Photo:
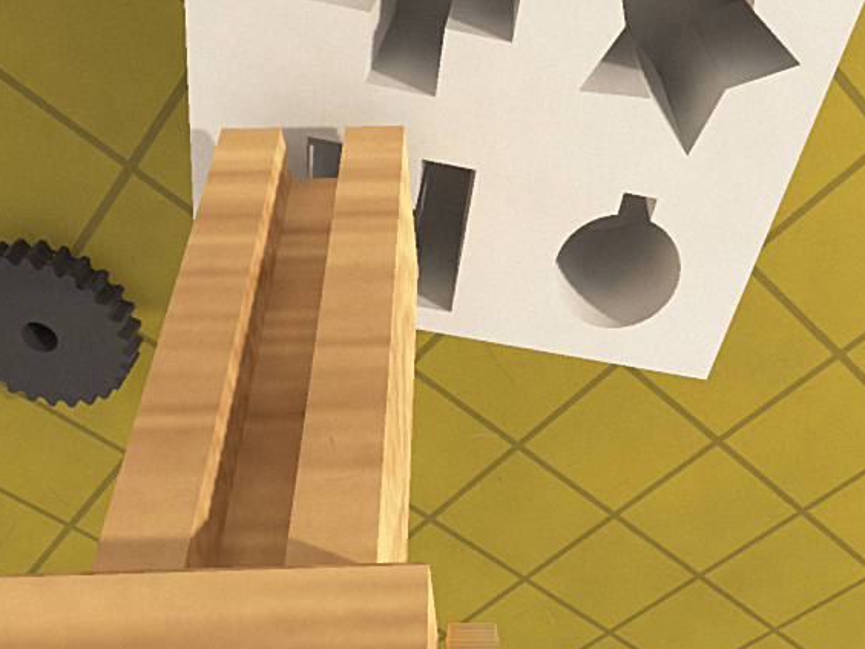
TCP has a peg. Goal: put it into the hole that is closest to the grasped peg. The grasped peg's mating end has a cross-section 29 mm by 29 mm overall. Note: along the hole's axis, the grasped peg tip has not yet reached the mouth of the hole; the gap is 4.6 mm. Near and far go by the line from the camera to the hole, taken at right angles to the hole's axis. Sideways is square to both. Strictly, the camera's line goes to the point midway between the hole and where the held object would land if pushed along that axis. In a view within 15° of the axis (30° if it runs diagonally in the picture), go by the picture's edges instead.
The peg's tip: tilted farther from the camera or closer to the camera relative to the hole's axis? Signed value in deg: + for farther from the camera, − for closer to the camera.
-9
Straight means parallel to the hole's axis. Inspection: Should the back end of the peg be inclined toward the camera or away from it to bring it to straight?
The back end should be inclined 9° toward the camera.
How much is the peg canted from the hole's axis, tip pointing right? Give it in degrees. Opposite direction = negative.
-7
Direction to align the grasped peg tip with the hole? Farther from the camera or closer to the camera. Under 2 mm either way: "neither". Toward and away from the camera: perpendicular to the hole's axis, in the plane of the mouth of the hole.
Farther
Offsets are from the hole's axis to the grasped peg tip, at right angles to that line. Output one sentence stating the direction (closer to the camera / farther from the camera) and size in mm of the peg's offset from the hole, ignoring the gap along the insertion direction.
The peg is 4 mm closer to the camera.
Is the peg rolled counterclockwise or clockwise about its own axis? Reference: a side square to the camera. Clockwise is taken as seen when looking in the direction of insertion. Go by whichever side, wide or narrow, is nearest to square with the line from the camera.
Counterclockwise
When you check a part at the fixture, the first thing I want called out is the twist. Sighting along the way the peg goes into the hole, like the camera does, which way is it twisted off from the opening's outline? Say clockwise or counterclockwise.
counterclockwise
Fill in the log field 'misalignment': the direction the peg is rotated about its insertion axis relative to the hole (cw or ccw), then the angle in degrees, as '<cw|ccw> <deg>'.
ccw 11
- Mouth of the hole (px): (384, 230)
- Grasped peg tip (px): (327, 200)
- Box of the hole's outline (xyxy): [300, 140, 476, 309]
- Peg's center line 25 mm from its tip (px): (313, 296)
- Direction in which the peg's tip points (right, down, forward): [-0.04, -0.78, 0.62]
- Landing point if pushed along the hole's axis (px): (332, 189)
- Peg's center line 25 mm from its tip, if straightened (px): (299, 270)
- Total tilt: 11 degrees
